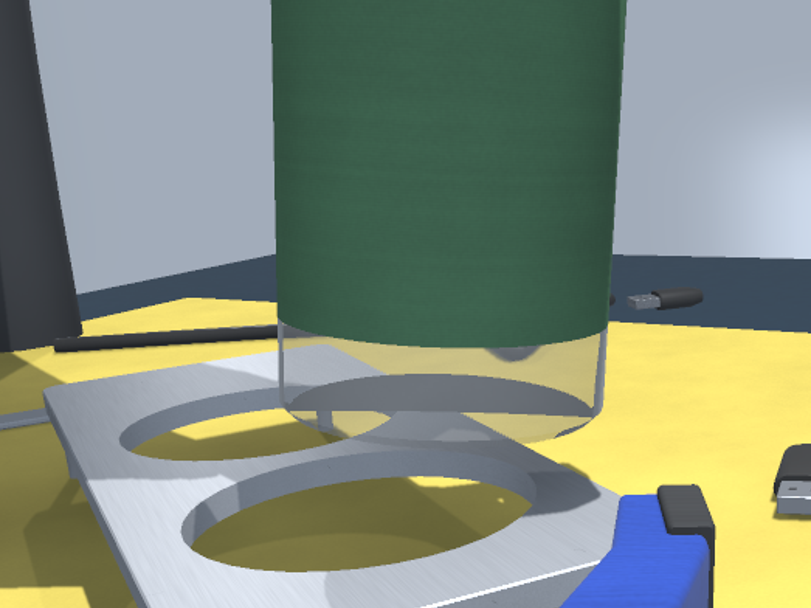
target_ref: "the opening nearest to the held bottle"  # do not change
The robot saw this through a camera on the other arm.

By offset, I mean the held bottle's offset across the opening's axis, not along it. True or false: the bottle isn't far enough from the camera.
False

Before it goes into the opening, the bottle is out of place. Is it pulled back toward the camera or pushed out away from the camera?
Pushed out

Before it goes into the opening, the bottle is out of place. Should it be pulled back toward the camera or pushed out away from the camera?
Pulled back

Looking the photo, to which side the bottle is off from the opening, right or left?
Right

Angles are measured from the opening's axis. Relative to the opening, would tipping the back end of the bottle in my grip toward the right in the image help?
No
